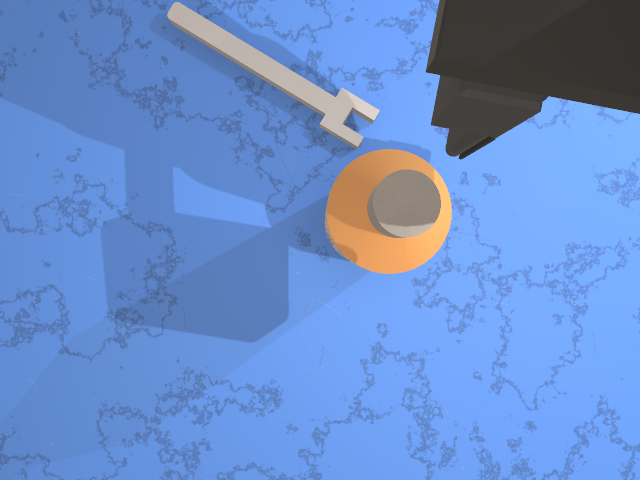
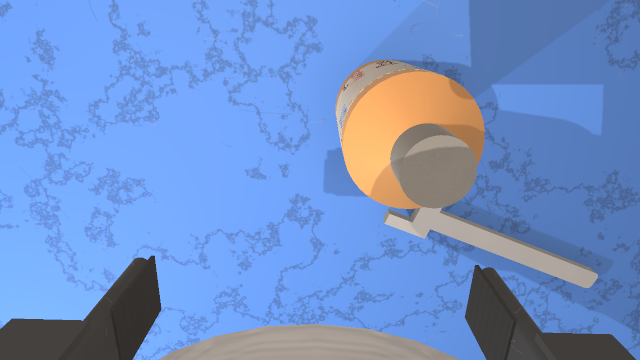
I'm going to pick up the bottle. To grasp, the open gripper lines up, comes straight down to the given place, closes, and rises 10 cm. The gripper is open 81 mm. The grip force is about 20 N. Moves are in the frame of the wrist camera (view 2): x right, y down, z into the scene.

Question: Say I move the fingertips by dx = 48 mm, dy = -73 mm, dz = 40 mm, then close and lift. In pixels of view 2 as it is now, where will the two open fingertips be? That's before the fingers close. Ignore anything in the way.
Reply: [338, 51] and [560, 59]

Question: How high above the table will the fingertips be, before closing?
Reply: 117 mm

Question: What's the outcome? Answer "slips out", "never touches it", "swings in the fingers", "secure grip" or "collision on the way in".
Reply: never touches it

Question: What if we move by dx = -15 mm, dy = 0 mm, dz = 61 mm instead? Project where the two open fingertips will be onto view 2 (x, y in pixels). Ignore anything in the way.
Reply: [182, 244] and [377, 250]

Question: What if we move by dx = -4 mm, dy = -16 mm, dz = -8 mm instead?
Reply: [127, 225] and [464, 235]

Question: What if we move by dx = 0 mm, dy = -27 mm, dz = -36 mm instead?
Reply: [71, 175] and [548, 190]

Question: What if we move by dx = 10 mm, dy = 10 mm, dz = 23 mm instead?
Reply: [218, 295] and [472, 302]

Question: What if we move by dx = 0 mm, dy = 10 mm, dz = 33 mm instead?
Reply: [197, 286] and [433, 292]

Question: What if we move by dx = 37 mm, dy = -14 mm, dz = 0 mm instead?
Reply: [302, 230] and [611, 239]

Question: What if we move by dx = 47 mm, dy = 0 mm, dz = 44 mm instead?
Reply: [333, 251] and [550, 258]
